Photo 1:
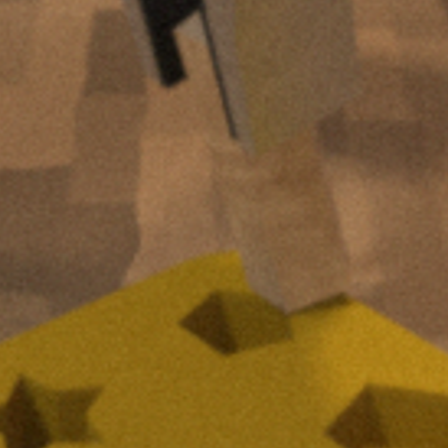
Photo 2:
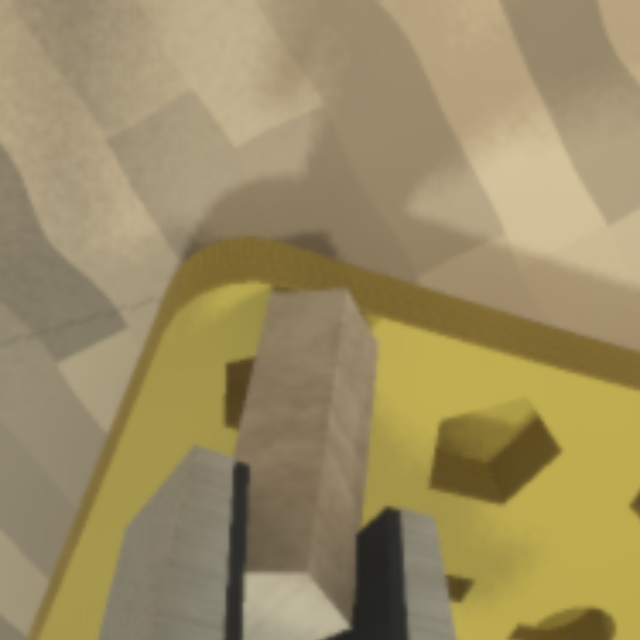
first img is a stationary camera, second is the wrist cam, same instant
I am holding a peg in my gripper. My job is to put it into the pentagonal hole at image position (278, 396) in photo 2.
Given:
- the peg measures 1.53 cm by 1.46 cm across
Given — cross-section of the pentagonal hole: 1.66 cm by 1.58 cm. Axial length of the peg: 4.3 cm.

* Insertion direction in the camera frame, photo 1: [0.02, 0.91, 0.40]
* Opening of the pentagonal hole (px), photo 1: (239, 320)

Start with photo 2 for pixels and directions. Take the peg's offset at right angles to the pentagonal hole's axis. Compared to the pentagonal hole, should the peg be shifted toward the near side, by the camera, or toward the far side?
Toward the far side, 11 mm.

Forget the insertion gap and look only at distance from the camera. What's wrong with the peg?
Too close to the camera.
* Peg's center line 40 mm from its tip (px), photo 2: (272, 590)

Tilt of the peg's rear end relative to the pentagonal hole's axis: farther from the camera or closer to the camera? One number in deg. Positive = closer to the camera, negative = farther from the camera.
-7

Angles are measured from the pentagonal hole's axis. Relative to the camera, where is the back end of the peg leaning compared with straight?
Away from the camera
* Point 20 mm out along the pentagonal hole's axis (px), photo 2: (286, 495)
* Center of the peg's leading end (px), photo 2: (315, 331)
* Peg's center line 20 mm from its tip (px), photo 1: (272, 161)

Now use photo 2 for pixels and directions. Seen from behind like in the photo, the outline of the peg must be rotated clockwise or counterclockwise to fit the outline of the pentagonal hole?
counterclockwise
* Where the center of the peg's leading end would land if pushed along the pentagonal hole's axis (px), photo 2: (314, 323)

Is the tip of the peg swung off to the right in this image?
Yes.

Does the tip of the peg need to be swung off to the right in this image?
No.
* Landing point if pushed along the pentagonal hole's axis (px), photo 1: (304, 289)

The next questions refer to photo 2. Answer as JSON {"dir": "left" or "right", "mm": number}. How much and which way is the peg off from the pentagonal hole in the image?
{"dir": "right", "mm": 6}

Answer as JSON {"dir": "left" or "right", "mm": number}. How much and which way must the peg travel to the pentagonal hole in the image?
{"dir": "left", "mm": 6}
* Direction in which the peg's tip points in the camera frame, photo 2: [0.13, -0.44, 0.89]
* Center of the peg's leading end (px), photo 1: (304, 277)

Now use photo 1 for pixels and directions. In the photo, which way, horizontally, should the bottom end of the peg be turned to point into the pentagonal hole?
Left

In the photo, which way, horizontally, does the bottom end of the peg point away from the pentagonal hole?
Right
